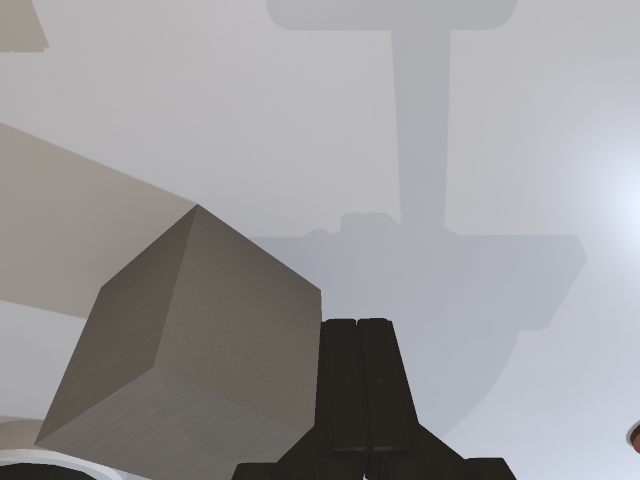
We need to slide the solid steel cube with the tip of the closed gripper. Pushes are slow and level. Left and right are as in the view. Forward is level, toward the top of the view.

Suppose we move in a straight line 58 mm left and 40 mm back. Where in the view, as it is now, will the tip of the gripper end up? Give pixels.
(163, 414)

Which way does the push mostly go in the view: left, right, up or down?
left

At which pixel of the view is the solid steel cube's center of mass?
(199, 355)

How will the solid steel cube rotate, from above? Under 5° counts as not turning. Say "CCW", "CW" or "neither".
CCW

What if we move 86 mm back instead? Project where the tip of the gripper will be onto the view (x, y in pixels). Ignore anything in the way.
(343, 466)

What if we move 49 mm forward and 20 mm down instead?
(359, 125)

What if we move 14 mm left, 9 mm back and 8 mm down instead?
(300, 332)

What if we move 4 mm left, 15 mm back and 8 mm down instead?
(335, 344)

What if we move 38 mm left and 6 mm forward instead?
(203, 325)

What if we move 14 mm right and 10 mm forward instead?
(416, 311)

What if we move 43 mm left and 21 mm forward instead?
(165, 287)

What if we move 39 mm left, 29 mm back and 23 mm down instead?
(228, 331)
